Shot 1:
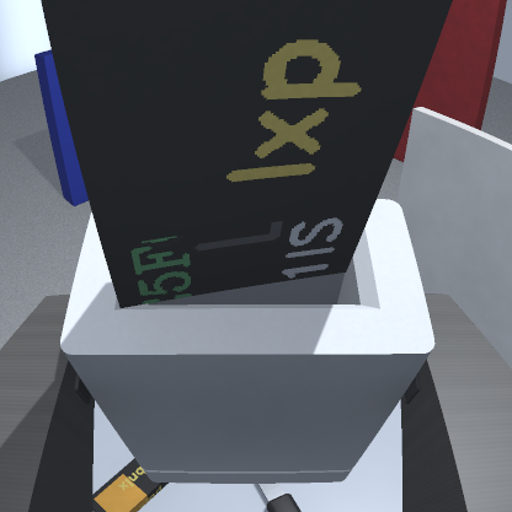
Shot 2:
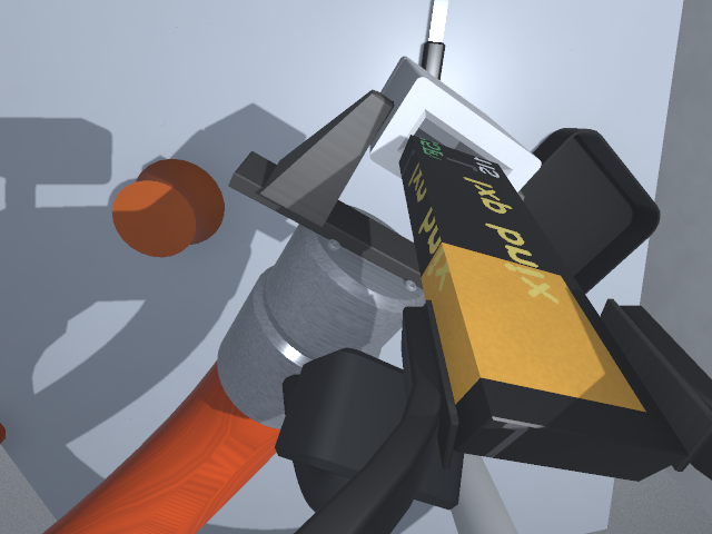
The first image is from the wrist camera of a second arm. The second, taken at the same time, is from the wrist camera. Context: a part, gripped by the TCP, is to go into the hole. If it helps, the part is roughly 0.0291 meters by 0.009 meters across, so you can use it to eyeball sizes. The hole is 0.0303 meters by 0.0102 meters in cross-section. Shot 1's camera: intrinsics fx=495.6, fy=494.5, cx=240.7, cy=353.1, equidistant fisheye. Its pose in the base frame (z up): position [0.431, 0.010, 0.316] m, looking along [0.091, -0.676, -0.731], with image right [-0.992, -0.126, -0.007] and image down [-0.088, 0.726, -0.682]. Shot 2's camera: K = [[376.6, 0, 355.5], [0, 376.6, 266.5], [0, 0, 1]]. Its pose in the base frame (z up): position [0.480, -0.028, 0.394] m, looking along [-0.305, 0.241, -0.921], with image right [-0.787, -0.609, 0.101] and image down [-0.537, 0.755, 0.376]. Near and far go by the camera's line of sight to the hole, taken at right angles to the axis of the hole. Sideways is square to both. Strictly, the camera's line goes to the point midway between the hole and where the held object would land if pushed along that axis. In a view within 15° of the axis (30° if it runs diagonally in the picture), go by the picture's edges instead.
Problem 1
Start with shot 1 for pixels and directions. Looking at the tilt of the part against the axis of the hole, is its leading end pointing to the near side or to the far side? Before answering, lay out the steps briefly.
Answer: Leading end at x=229, y=260
30 mm back along its center line: x=244, y=56
If it were straight, that would be at x=219, y=44
The difference has a component of 11.1 px to the near side
At about 4.82 px/mm, that's 11.1 / 4.82 = 2.3 mm
Its rear end leans asin(2.3 / 30) = 4° that way, so its leading end points to the far side
Answer: Far side
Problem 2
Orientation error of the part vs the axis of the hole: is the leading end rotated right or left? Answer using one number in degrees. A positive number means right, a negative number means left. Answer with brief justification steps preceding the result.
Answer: Leading end at x=229, y=260
30 mm back along its center line: x=244, y=56
If it were straight, that would be at x=219, y=44
The difference has a component of 25.0 px right
At about 11.91 px/mm, that's 25.0 / 11.91 = 2.1 mm
Its rear end leans asin(2.1 / 30) = 4° that way, so its leading end points left
Answer: -4
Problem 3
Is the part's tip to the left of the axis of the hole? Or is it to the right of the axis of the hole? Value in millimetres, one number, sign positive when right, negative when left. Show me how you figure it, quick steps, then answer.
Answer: Leading end at x=229, y=260, hole at x=247, y=264
Gap along the axis ≈ 2.5 mm
Pushed straight in, it lands at x=230, y=272
Its miss has a component of 17.4 px left
Scale that way ≈ 7.51 px/mm
Offset = 17.4 / 7.51 = 2.3 mm
Answer: -2.3
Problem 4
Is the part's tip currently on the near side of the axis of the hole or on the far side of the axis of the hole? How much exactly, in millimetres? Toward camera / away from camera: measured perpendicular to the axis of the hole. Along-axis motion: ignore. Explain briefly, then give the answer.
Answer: Shot 1: leading end at x=229, y=260, hole at x=247, y=264
Shot 2: leading end at x=448, y=162, hole at x=455, y=160
Let g be the gap along the axis, d the offset away from shot 1's camera, and s the offset to the right in shot 1
s ≈ -2.3 mm
In shot 1 it looks 0.5 mm out along the axis: 0.64 g + 0.77 d + 0.02 s = 0.5
In shot 2 it looks -2.1 mm across the axis (right is positive): 0.91 d + 0.41 s = -2.1
Solving: g = 2.4 mm, d = -1.3 mm
Answer: 1.3 mm to the near side
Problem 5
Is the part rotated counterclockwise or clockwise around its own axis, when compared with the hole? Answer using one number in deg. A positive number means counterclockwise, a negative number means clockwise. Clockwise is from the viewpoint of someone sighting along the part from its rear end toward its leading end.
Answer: 13
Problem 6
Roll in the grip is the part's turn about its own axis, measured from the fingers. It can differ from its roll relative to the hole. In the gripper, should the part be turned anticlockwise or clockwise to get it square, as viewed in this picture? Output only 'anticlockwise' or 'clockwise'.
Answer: anticlockwise
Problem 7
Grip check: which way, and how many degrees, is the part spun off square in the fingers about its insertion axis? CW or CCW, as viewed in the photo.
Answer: CW 20°
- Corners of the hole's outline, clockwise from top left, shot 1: x=140, y=239, x=353, y=238, x=363, y=296, x=131, y=296
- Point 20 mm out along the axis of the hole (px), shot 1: x=246, y=144
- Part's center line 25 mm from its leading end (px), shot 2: x=466, y=204
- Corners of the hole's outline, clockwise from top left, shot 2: x=426, y=119, x=503, y=171, x=481, y=197, x=406, y=148
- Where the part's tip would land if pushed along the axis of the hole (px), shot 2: x=447, y=160
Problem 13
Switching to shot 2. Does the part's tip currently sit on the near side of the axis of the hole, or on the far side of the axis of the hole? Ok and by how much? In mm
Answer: 1.6 mm to the near side
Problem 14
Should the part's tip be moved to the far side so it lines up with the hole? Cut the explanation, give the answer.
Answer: Yes
